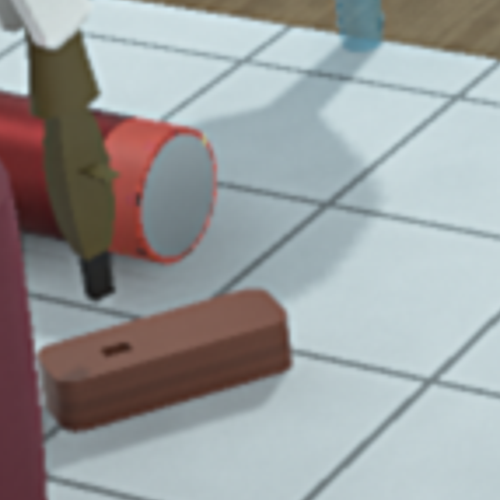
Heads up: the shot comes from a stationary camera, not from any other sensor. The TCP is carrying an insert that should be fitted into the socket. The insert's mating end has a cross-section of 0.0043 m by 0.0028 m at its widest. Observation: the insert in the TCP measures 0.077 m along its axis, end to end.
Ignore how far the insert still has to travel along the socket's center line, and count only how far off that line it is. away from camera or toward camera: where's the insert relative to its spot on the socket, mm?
away from camera, 3 mm
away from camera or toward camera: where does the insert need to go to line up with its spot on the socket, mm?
toward camera, 3 mm
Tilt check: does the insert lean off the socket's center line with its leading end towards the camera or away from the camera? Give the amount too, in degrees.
1.6° away
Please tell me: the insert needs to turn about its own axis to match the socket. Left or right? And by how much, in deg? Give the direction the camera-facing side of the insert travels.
Hard to tell from this view: probably between 64.0° left and 0.0°. A closer look or another angle would help.
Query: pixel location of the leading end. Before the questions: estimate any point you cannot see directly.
[100, 295]
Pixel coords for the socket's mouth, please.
[115, 349]
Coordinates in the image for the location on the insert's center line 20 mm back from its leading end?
[82, 193]
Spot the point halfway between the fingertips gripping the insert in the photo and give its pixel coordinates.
[45, 25]
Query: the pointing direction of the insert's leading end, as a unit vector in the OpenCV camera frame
[0.08, 0.86, 0.50]
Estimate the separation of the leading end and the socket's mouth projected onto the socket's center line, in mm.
9
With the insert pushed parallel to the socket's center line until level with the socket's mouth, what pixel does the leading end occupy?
[107, 341]
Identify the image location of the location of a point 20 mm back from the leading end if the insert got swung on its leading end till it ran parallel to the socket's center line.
[86, 191]
